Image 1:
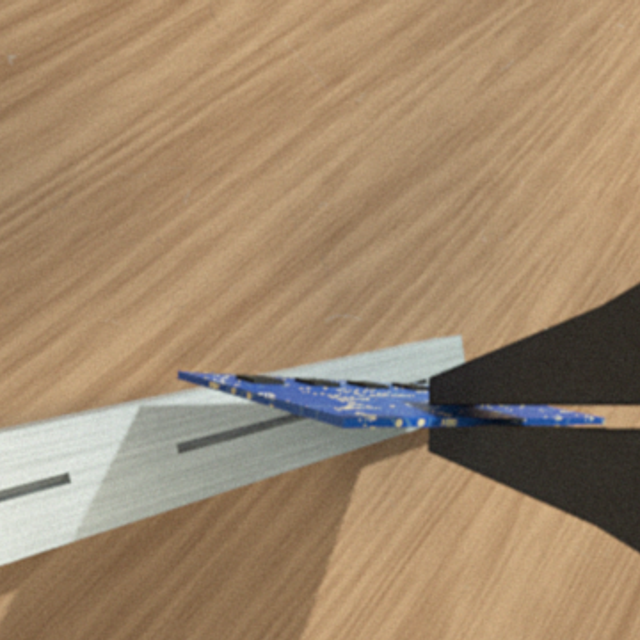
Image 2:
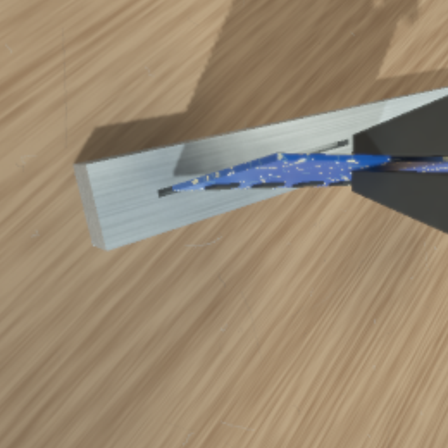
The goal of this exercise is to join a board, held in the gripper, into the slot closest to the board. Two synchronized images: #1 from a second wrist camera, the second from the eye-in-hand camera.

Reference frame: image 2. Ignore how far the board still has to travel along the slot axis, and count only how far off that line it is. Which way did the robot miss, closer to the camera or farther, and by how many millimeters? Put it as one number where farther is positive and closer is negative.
+3 mm

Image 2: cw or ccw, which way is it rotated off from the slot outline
cw

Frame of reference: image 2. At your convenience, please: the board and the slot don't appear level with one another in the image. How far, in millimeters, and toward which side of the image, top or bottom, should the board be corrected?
Toward the top, 7 mm

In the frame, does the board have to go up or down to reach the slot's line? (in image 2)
It has to go up in the frame.

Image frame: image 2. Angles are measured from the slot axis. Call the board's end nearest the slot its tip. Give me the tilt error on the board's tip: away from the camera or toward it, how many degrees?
Away from the camera, 3°

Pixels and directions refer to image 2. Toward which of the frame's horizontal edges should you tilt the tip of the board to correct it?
Toward the top edge

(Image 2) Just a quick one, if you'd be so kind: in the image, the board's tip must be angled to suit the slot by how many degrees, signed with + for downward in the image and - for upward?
-9°
